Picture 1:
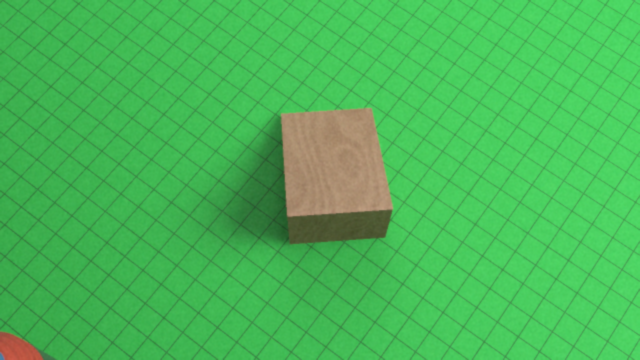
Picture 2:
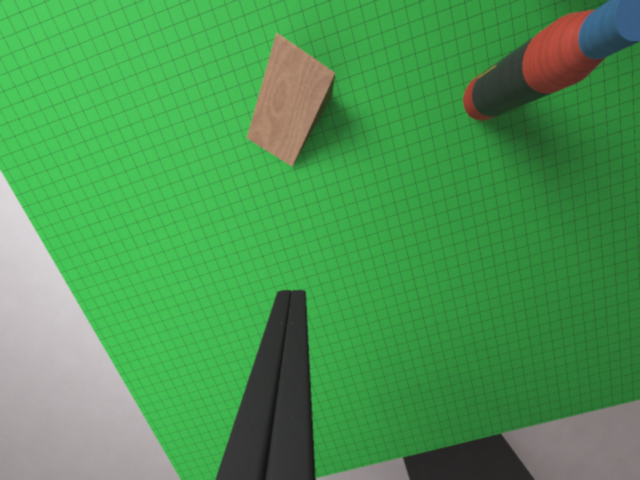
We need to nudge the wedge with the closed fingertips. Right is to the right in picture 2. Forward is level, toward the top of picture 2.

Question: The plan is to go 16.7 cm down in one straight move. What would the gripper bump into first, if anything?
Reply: The table
